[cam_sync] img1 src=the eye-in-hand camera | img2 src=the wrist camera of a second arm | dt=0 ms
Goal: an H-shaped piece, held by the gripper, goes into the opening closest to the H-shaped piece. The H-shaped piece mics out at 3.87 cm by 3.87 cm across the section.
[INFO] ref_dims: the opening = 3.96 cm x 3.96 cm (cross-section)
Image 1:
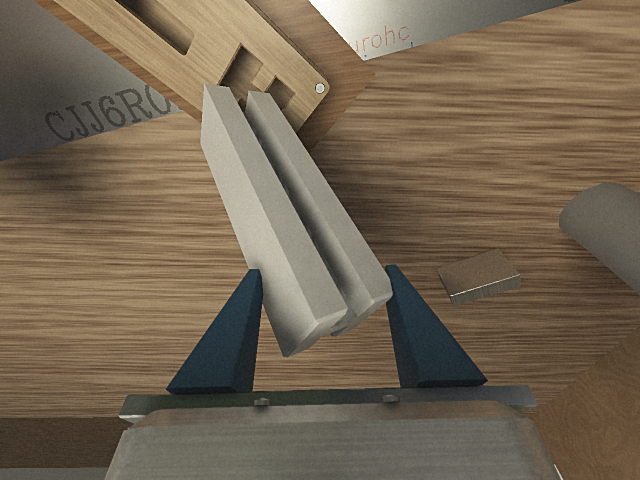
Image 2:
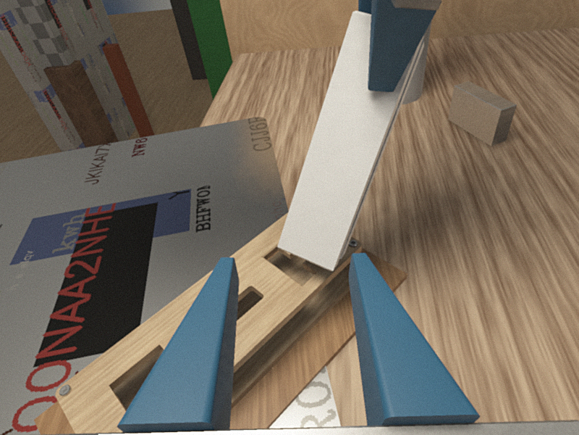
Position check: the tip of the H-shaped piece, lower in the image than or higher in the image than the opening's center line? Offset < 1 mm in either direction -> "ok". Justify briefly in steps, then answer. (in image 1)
Tip at (233, 117), opening at (251, 97)
Gap along the axis ≈ 13.2 mm
Pushed straight in, it lands at (238, 113)
Its miss has a component of 15.7 px down in the image
Scale that way ≈ 1.66 px/mm
Offset = 15.7 / 1.66 = 9.5 mm
Answer: Lower
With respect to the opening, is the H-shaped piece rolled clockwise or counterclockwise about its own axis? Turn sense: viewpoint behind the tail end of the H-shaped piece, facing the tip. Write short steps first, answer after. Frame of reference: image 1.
Across its tip, its midline runs from (203, 115) to (260, 120)
Matched to the opening, that would run from (206, 104) to (256, 129)
So it's rolled about 22° counterclockwise
Answer: Counterclockwise
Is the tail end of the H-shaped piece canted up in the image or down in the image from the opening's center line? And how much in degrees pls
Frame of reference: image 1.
Down, 21°
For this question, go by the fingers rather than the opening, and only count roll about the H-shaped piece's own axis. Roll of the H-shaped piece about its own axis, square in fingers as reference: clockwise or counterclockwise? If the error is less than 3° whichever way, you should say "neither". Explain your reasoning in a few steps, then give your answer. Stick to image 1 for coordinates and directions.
Across its tip, its midline runs from (203, 115) to (260, 120)
Square in the fingers, that would run from (205, 126) to (260, 109)
So it's rolled about 25° clockwise
Answer: Clockwise
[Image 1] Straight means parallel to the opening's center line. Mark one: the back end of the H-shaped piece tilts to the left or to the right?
right
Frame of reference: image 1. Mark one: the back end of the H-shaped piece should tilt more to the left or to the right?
left
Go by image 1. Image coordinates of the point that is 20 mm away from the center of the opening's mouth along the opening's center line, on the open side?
(245, 103)
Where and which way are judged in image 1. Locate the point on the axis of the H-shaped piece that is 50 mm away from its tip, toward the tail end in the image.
(260, 170)
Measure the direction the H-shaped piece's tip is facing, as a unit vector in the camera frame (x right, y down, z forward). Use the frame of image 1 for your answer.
[-0.44, -0.78, 0.44]
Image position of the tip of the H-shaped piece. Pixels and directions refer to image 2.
(312, 251)
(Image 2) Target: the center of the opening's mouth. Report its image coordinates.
(301, 253)
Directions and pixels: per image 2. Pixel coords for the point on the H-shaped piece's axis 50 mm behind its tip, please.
(336, 182)
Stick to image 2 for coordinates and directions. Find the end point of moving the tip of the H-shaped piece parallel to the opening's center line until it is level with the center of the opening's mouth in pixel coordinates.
(313, 264)
